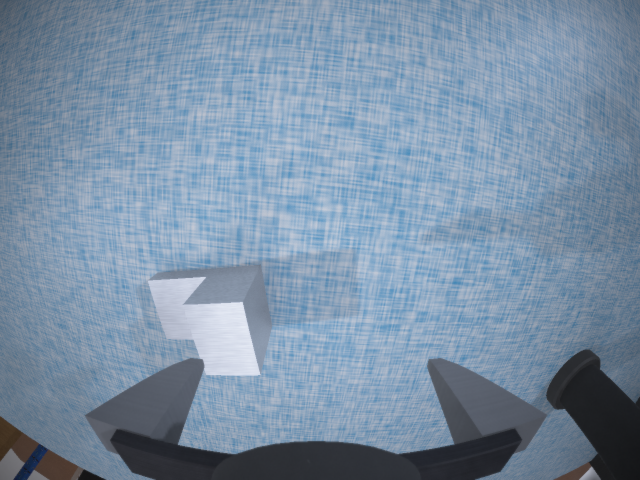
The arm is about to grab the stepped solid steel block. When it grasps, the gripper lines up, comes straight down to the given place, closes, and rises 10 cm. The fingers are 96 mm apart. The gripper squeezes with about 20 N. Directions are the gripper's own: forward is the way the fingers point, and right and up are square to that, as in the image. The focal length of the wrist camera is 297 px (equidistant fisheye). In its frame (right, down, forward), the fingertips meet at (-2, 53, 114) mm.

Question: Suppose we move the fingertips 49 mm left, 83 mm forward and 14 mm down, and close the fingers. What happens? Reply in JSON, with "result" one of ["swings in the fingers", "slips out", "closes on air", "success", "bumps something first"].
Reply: {"result": "success"}
